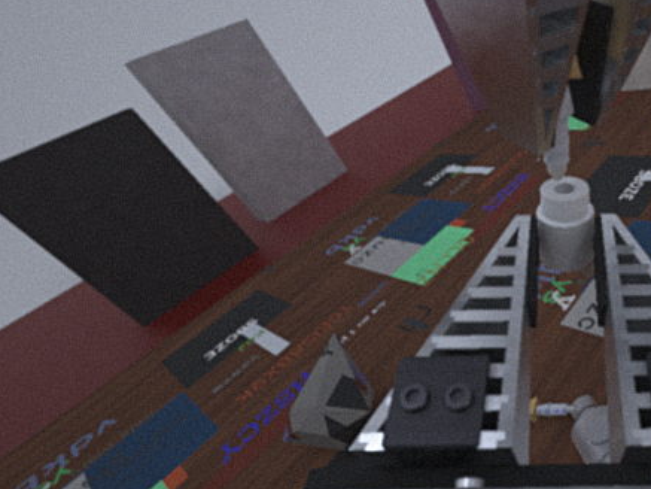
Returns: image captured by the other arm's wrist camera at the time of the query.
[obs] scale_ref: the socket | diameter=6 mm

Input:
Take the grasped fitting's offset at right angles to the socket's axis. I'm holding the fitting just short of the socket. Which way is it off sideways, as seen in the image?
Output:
Left.
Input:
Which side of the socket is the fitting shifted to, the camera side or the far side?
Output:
The far side, 1.9 mm.
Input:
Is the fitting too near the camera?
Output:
No
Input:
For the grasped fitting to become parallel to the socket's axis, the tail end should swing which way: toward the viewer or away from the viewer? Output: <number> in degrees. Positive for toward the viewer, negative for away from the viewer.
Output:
0
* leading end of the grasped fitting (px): [557, 178]
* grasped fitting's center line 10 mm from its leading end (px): [556, 145]
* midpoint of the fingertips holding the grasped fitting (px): [555, 127]
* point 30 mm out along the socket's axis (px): [560, 77]
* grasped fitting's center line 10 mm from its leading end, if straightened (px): [556, 145]
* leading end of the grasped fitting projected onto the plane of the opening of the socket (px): [557, 185]
